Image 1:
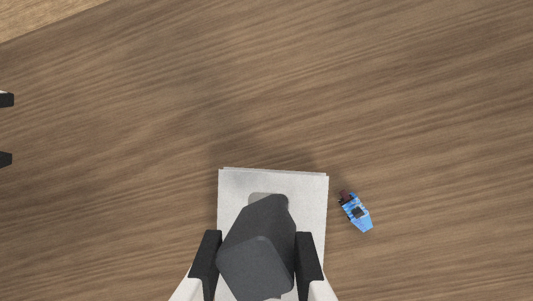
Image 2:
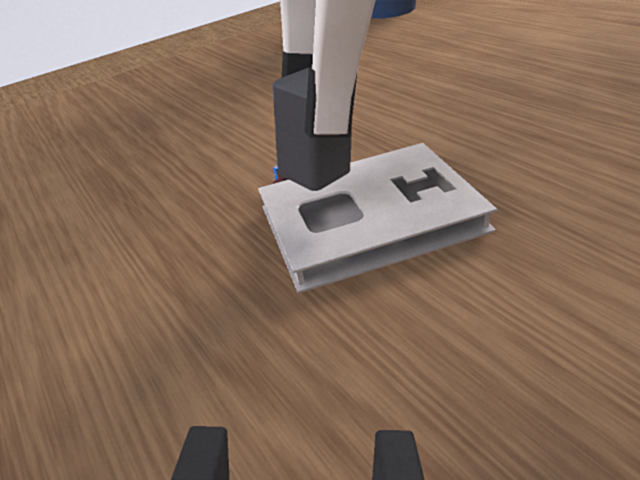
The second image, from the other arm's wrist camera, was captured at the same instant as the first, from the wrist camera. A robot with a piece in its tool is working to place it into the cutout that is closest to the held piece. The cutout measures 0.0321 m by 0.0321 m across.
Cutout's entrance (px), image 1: (267, 213)
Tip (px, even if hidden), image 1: (268, 219)
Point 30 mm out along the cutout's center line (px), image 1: (262, 229)
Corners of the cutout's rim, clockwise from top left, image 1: (248, 191), (288, 194), (286, 234), (246, 230)
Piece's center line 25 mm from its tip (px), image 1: (262, 241)
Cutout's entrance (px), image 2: (330, 210)
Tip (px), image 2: (314, 172)
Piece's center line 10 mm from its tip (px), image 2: (313, 156)
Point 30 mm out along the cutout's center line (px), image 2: (322, 163)
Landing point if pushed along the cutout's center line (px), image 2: (320, 210)
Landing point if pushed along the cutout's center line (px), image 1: (271, 207)
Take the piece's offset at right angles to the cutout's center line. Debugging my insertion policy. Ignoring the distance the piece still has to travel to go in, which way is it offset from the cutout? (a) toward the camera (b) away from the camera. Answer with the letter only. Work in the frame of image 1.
a
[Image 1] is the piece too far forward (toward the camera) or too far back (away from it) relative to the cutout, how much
too far forward, 5 mm
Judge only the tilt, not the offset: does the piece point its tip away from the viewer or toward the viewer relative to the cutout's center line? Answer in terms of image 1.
Toward
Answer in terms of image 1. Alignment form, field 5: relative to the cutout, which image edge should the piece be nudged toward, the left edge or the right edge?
Left edge
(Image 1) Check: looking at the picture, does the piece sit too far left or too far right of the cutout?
Too far right
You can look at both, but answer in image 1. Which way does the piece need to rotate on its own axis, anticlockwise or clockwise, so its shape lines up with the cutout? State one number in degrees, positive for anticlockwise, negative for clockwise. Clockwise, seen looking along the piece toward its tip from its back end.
-30
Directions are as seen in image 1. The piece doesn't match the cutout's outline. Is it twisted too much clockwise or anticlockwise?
anticlockwise
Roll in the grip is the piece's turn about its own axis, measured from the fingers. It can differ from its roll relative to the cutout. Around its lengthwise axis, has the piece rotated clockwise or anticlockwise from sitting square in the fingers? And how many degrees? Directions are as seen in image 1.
Anticlockwise, 30°
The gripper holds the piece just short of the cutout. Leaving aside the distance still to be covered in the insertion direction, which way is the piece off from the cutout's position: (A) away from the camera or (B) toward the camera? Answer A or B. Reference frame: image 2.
A
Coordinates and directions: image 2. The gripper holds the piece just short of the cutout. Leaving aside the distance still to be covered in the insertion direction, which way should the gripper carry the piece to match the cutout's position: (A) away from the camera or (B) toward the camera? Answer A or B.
B
